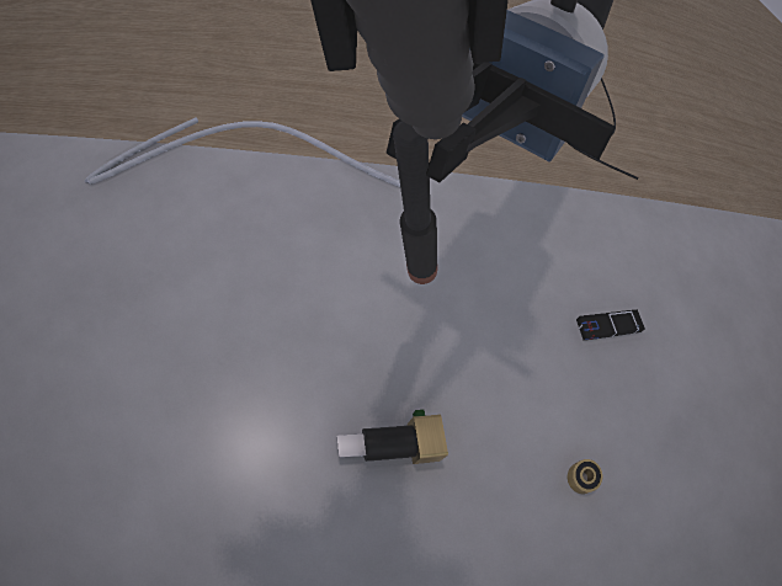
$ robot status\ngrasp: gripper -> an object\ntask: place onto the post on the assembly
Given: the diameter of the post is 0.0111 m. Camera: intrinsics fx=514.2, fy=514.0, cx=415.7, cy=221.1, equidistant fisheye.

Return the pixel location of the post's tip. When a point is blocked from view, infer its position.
(410, 130)

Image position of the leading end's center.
(436, 116)

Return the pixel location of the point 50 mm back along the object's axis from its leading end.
(412, 14)

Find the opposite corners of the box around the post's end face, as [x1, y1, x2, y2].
[397, 119, 423, 140]

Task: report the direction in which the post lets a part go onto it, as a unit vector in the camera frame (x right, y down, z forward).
[0.04, 0.41, 0.91]

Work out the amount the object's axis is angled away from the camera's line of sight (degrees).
26°

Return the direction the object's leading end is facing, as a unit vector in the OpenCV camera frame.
[0.13, 0.24, 0.96]

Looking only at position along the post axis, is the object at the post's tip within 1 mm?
No

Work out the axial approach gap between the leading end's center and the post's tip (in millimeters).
11.1 mm

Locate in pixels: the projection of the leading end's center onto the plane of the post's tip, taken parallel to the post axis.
(436, 136)

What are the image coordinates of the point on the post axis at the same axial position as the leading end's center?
(408, 109)

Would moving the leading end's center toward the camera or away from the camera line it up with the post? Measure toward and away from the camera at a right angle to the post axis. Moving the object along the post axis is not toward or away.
Away

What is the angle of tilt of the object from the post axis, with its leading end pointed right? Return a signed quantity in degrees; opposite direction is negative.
6

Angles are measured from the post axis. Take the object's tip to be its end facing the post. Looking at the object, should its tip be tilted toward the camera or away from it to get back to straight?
toward
